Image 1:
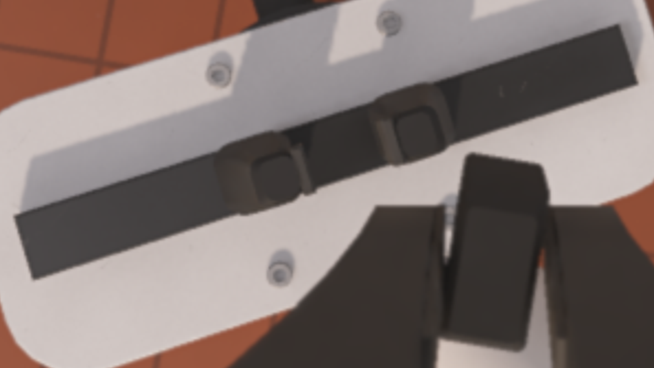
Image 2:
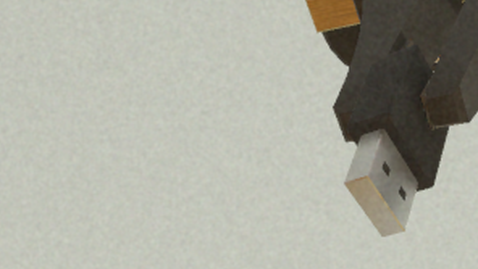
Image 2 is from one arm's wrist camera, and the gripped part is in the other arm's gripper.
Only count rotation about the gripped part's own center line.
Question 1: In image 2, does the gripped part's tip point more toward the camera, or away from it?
Toward
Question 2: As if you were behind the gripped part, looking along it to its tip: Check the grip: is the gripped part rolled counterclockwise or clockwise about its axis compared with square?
Clockwise
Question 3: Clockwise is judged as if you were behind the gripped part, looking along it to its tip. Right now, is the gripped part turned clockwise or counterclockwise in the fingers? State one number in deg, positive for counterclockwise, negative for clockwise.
-9.3
